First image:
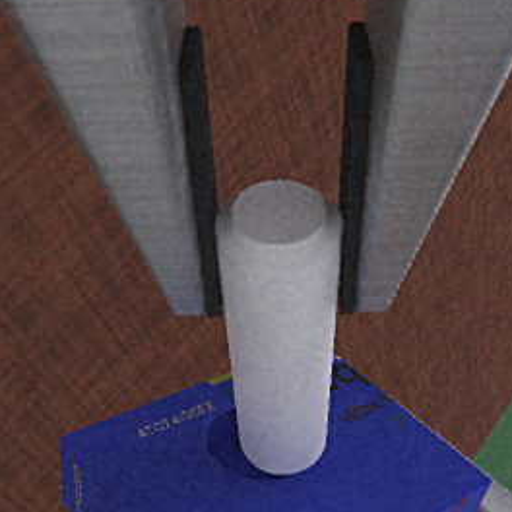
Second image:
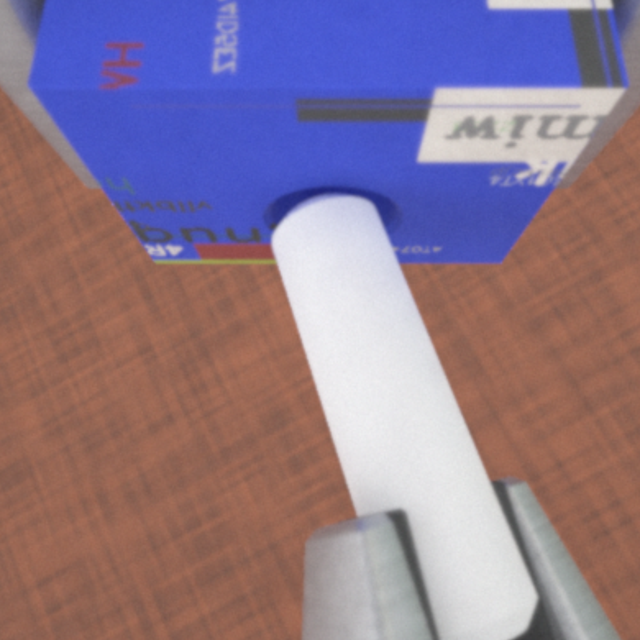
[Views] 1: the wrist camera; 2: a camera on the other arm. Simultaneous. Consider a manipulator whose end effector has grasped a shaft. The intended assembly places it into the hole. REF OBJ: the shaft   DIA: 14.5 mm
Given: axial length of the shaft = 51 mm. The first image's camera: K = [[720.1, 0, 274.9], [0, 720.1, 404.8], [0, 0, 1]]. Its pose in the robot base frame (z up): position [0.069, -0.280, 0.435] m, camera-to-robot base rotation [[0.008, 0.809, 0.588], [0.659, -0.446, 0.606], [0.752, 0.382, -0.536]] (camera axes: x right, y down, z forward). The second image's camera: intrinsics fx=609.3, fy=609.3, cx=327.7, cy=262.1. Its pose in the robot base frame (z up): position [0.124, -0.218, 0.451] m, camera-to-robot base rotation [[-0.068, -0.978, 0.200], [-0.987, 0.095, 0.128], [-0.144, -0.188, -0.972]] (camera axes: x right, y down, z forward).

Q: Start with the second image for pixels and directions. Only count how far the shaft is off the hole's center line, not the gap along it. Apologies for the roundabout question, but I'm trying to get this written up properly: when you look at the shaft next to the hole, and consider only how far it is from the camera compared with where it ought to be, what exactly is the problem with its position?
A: It's too close to the camera
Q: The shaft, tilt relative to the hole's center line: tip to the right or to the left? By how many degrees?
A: 17.6° left
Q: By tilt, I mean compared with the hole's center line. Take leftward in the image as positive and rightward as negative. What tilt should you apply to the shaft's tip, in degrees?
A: -17.6°
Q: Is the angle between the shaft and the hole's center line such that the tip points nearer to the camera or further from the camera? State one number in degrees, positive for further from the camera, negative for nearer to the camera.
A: 6.0
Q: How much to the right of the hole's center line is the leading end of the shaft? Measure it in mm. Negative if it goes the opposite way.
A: -2
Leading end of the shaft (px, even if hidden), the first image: (283, 442)
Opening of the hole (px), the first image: (257, 437)
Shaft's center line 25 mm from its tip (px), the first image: (281, 352)
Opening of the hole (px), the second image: (333, 220)
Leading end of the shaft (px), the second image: (320, 217)
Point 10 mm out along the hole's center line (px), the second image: (333, 286)
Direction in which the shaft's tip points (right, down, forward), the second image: [-0.30, -0.84, 0.44]
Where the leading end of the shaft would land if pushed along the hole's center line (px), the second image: (320, 205)
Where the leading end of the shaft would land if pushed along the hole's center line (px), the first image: (281, 449)
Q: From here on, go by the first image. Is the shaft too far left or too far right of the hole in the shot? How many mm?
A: Right, 4 mm
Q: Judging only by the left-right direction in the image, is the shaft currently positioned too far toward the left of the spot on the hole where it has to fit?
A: No
